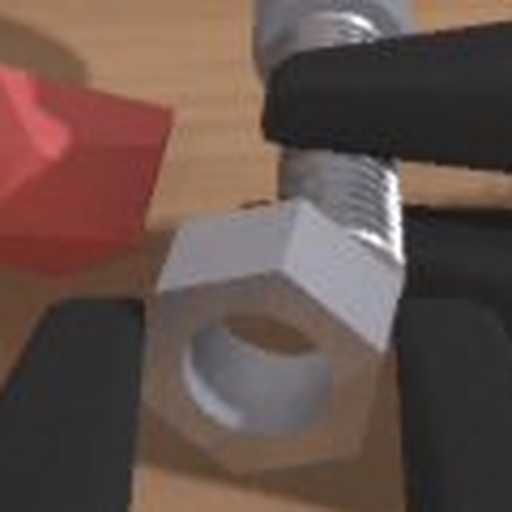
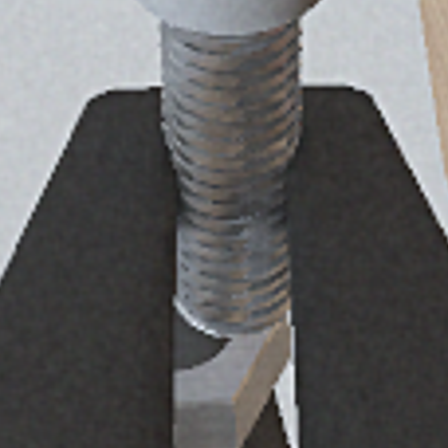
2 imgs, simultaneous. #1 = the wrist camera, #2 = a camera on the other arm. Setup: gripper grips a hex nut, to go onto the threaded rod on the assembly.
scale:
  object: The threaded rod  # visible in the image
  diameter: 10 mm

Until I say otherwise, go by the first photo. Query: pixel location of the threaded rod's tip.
(340, 282)

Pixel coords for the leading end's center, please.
(281, 297)

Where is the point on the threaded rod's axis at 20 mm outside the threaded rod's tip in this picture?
(346, 464)

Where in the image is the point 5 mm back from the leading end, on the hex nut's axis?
(267, 342)

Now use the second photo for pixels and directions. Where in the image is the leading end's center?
(175, 311)

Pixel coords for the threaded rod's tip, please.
(234, 288)

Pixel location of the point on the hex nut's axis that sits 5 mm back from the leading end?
(179, 341)

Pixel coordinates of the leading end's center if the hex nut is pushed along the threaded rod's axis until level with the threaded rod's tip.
(172, 233)

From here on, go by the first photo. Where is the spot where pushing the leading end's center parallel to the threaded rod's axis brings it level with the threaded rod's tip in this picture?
(281, 220)

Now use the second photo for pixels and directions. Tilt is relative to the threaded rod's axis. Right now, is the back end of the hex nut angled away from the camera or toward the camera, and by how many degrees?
Away from the camera, 10.6 degrees

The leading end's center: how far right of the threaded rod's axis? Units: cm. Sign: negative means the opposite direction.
-0.47

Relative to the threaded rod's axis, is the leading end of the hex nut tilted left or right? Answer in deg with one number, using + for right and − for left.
-2.4

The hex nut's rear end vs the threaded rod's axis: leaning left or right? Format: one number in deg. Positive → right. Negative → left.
2.4

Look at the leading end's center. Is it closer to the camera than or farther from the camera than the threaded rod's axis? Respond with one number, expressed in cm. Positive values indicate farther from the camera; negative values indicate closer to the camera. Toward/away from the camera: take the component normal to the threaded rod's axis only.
0.55

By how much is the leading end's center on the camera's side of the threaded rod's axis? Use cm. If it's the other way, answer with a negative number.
-0.55

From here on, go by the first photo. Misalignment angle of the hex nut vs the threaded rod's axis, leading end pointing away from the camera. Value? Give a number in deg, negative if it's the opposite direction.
0.0

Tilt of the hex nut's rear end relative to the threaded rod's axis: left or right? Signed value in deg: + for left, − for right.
10.9

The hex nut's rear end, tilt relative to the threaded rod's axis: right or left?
Left

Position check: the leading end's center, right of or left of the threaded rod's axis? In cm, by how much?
Left, 0.44 cm

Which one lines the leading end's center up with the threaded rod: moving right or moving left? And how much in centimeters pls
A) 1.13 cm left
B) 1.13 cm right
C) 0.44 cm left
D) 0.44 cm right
D
